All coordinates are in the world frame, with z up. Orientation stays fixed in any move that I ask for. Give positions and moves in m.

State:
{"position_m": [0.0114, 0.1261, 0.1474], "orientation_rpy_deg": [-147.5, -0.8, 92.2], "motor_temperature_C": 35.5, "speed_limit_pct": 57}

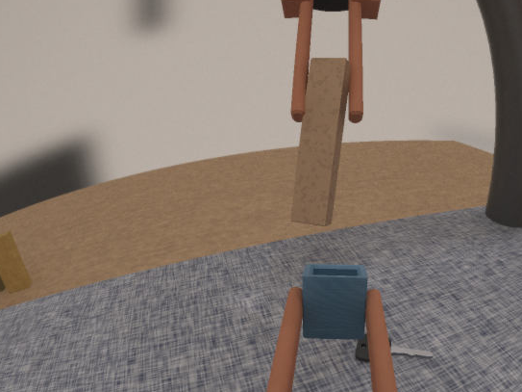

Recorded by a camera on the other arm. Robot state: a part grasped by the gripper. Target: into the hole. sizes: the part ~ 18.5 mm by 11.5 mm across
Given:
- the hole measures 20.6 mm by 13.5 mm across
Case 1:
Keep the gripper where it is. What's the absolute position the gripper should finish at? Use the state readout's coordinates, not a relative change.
[0.0114, 0.1261, 0.1474]
